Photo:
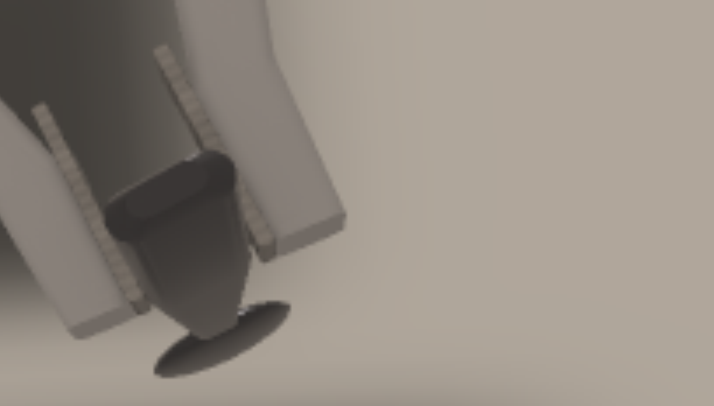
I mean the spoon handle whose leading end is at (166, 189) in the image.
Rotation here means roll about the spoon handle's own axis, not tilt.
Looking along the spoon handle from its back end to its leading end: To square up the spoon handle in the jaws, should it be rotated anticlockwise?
Yes
